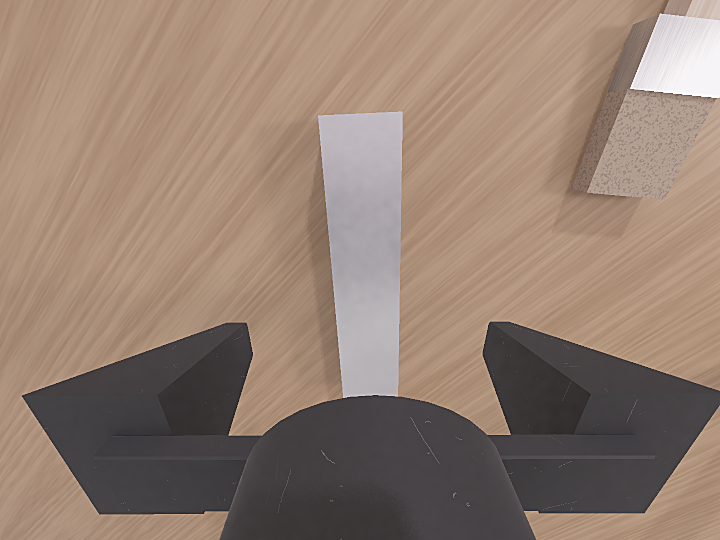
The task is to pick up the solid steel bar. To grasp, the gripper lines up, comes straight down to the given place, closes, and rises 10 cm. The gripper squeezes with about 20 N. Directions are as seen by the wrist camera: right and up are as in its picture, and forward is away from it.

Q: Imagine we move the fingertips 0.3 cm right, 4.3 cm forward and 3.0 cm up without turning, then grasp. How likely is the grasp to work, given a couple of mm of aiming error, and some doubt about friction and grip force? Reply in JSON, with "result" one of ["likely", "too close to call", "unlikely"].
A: {"result": "likely"}

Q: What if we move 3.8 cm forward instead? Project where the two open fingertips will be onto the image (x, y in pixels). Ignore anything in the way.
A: (275, 322) and (456, 322)

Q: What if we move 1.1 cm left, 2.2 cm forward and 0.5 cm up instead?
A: (245, 318) and (444, 317)

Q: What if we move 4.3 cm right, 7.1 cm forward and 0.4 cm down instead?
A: (355, 319) and (504, 318)
